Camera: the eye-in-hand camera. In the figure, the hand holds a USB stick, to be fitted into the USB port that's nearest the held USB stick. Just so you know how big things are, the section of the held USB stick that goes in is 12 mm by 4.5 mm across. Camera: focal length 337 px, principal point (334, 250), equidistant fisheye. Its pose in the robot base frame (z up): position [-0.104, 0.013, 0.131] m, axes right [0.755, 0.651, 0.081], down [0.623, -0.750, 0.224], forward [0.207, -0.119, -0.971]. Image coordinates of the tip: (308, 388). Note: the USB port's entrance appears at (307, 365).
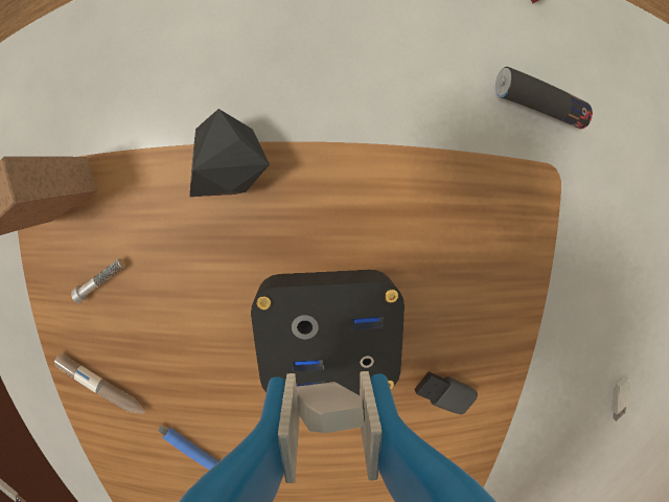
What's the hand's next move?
Swing the USB stick's tail end 10° left and 26° to the far side, pivoting on its tip. Then push it straight in.

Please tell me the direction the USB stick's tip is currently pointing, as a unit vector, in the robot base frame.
[0.14, -0.44, -0.89]

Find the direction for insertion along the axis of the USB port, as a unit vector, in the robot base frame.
[0.00, 0.00, -1.00]

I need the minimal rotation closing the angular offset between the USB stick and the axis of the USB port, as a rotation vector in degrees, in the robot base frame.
[26, 8, 0]

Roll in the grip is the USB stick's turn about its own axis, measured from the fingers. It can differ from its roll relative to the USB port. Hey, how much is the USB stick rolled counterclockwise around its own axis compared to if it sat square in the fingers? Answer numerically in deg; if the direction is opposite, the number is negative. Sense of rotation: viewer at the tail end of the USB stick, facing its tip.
4
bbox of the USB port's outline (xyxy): [291, 360, 323, 371]
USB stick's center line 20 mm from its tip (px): (320, 399)
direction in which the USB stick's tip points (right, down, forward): [-0.25, 0.22, 0.94]
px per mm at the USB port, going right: 2.5
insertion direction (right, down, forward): [-0.08, -0.22, 0.97]
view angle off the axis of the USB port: 32°
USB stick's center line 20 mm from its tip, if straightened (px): (309, 425)
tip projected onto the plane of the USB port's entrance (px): (307, 365)
